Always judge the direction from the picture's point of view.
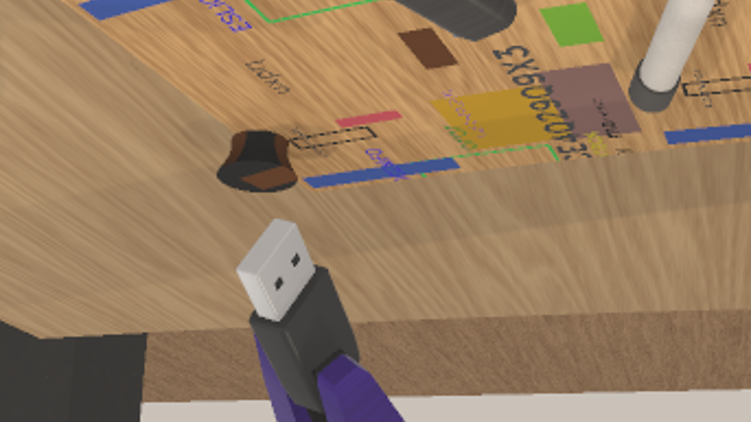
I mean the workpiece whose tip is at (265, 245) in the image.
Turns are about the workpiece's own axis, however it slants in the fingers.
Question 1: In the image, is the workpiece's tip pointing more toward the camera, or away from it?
Toward
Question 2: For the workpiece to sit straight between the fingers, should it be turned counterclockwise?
No
